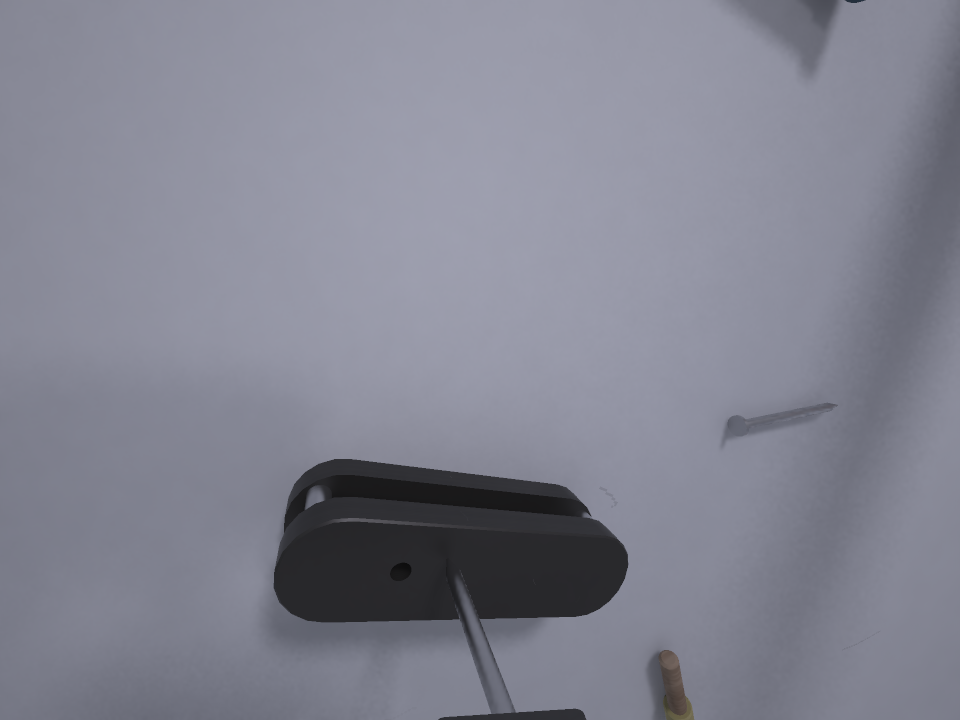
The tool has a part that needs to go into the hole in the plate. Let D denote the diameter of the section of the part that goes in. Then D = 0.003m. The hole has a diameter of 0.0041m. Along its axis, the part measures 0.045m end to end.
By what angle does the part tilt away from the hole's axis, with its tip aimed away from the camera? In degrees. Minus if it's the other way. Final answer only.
2

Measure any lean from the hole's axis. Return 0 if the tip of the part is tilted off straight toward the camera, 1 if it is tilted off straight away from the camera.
1

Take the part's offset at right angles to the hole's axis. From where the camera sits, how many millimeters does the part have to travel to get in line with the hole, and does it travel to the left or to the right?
9.0 mm, to the left
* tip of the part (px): (447, 559)
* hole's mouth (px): (400, 571)
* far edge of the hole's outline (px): (403, 580)
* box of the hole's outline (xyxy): [390, 562, 411, 581]
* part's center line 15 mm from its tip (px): (470, 620)
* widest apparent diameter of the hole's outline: 23 px
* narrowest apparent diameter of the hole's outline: 17 px
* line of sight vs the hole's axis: 42 degrees
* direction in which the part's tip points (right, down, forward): [-0.31, -0.21, 0.93]
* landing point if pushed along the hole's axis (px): (447, 558)
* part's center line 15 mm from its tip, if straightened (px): (470, 623)
